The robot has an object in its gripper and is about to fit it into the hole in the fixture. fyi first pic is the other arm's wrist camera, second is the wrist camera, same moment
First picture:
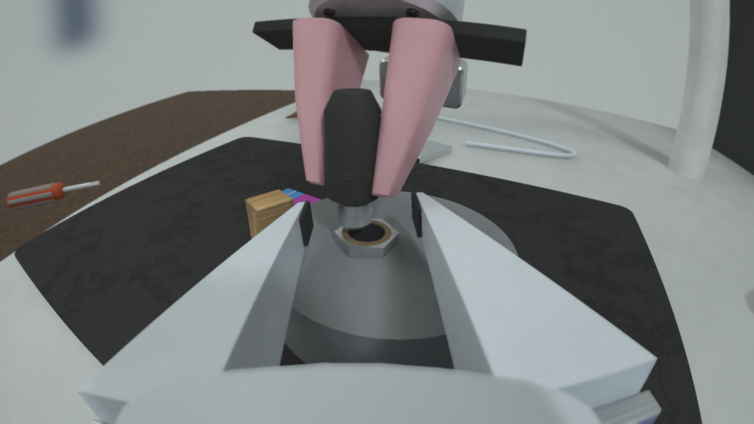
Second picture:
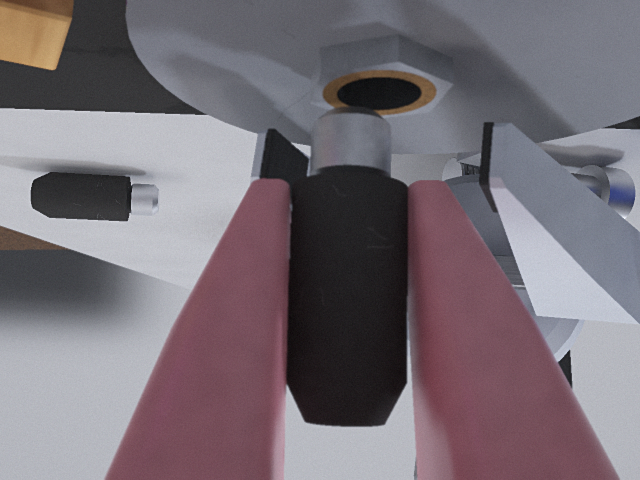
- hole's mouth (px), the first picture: [366, 232]
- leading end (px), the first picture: [354, 223]
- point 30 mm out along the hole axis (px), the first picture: [367, 165]
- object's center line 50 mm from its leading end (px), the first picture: [352, 105]
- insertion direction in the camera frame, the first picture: [-0.03, 0.88, 0.47]
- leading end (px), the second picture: [351, 116]
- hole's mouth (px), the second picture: [379, 94]
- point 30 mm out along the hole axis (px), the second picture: [379, 252]
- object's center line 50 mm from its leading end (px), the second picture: [345, 389]
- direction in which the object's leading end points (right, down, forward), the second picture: [0.03, -0.98, 0.20]
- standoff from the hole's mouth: 0.38 cm
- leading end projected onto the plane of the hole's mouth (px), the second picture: [351, 97]
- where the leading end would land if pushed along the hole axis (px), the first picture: [354, 231]
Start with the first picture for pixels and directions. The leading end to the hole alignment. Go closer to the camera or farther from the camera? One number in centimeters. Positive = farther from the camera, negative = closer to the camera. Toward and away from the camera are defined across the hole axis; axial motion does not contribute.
-0.03
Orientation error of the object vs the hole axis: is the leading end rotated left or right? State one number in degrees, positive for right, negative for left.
0.8
